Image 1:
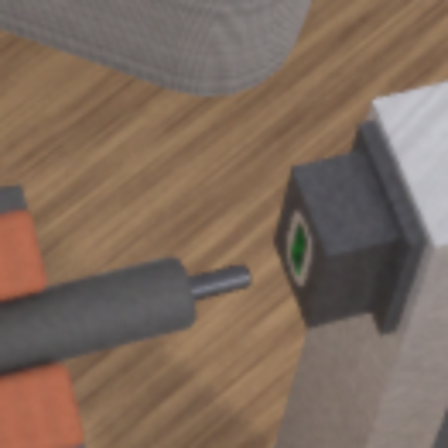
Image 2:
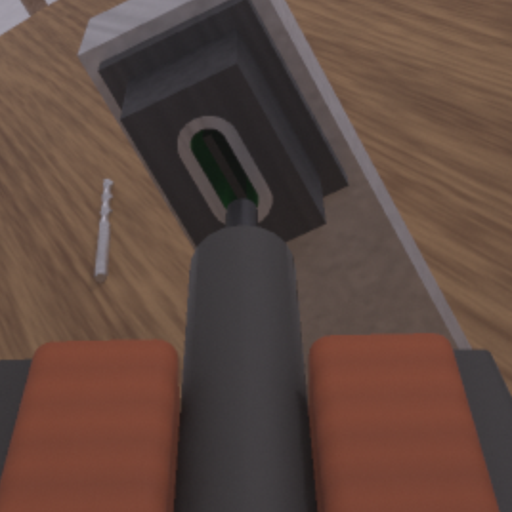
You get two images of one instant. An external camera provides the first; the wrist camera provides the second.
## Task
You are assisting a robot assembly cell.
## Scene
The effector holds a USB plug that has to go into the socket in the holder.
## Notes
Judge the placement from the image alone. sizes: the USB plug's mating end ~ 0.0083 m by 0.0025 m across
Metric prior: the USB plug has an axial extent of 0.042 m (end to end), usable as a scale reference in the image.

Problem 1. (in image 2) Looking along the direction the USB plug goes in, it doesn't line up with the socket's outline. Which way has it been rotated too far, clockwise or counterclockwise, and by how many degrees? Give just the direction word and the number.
clockwise 27
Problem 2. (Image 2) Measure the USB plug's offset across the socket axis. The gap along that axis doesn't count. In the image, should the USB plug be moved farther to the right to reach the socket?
No
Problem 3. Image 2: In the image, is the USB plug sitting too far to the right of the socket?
Yes
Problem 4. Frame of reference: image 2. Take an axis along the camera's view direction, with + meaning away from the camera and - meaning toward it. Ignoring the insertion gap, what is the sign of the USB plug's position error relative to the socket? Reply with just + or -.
+
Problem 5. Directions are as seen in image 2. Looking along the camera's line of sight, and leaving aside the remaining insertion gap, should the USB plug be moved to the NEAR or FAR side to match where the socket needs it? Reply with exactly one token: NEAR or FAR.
NEAR
